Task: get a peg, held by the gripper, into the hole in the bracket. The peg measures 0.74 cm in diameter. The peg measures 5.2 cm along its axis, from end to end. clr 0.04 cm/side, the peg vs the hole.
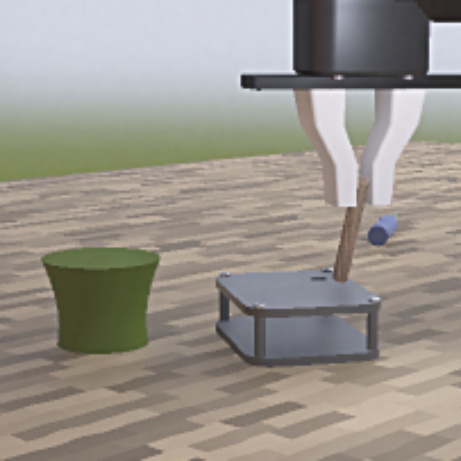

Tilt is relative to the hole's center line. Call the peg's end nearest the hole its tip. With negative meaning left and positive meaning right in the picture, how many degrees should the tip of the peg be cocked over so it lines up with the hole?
10°

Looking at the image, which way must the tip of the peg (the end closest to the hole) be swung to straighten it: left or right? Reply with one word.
right

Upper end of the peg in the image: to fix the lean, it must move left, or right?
left

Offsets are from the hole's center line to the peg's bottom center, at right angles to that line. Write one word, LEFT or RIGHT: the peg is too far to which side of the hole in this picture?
RIGHT

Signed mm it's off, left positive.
-10.4 mm

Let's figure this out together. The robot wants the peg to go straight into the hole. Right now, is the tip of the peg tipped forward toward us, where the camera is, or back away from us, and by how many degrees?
Back away from us, 19 degrees.

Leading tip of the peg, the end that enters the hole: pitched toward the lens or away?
Away

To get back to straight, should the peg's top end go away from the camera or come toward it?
Away
